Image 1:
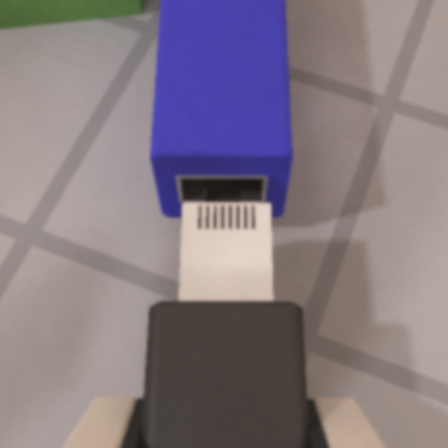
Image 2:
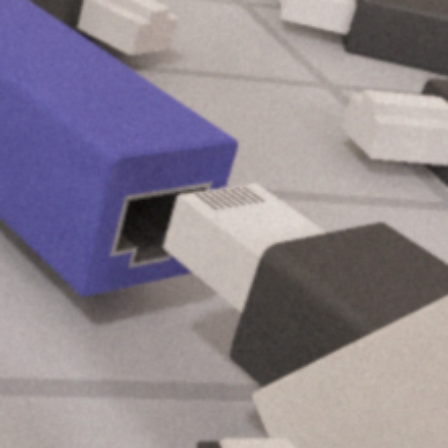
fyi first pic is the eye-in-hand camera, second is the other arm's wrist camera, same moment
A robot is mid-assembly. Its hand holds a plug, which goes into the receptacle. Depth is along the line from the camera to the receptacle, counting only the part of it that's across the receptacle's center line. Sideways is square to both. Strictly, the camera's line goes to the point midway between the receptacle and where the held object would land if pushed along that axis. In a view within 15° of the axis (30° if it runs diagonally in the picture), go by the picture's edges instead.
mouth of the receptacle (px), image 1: x=222, y=189
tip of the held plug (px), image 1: x=226, y=213
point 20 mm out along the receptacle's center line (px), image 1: x=220, y=320
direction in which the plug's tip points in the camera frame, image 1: [0.00, -0.90, 0.44]
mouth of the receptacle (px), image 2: x=161, y=218
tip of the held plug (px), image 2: x=208, y=214
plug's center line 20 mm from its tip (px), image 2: x=342, y=315
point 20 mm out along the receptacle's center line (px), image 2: x=281, y=315
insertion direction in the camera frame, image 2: [-0.51, -0.46, 0.73]
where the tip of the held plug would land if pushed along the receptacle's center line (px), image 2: x=174, y=187
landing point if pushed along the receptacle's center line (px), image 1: x=226, y=175
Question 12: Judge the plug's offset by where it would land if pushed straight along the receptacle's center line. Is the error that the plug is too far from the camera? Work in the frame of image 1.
No
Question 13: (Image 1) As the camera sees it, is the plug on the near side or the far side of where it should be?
the near side
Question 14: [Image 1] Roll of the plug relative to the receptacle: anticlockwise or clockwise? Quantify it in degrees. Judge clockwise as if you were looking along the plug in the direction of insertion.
0°
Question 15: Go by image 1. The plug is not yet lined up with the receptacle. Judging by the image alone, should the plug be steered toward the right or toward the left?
Toward the left
